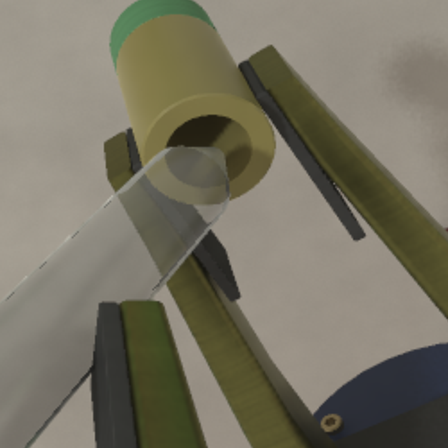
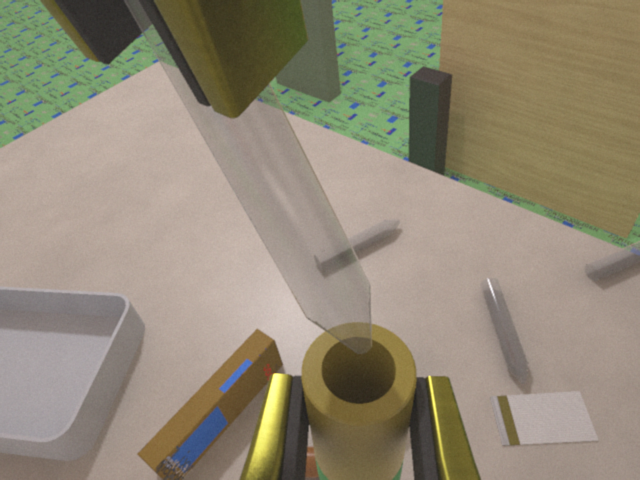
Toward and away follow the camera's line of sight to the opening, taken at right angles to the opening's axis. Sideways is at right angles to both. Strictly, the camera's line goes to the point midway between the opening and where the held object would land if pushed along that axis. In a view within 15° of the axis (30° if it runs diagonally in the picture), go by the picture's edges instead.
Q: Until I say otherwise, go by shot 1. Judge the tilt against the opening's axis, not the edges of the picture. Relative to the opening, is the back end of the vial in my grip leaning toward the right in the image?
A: No

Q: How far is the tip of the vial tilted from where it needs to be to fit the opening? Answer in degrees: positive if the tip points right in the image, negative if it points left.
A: +28°

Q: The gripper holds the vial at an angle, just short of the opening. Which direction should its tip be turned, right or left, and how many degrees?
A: Left, 28 degrees

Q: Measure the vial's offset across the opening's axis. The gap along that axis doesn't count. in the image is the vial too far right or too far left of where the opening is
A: too far right

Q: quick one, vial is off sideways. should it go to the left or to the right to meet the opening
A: to the left

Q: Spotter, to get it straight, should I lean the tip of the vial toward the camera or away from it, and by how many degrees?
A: Toward the camera, 17°

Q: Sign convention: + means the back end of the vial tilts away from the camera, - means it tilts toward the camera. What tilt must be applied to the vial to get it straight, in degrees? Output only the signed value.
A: +17

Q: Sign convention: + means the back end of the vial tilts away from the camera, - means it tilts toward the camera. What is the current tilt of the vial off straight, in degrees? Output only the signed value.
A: -17

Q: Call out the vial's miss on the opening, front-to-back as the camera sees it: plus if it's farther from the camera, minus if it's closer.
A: -1.8 mm
